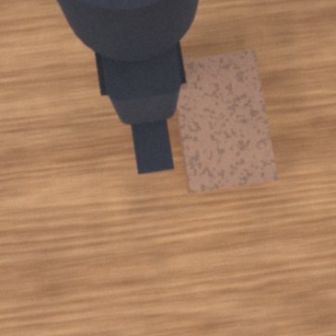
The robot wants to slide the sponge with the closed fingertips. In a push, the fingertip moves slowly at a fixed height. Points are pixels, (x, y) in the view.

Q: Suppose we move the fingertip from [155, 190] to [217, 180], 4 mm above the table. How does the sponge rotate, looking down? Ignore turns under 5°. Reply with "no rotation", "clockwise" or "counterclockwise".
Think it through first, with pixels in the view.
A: In the view, it goes mostly right.
The center of mass is at [220, 123].
The push's line passes below the center of mass.
Pushing right, below the center of mass, turns it counterclockwise.
Answer: counterclockwise
